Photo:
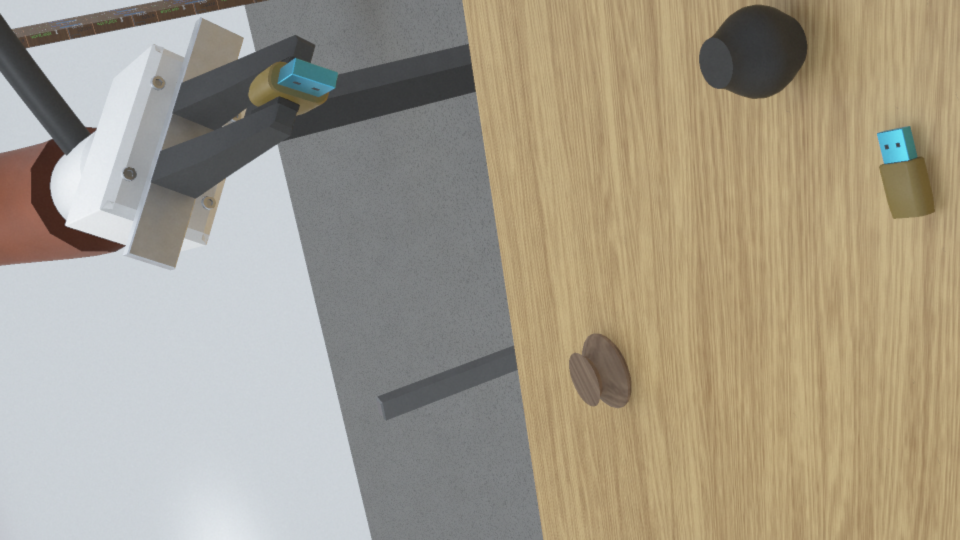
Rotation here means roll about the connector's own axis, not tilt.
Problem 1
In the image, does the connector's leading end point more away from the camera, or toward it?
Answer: Toward
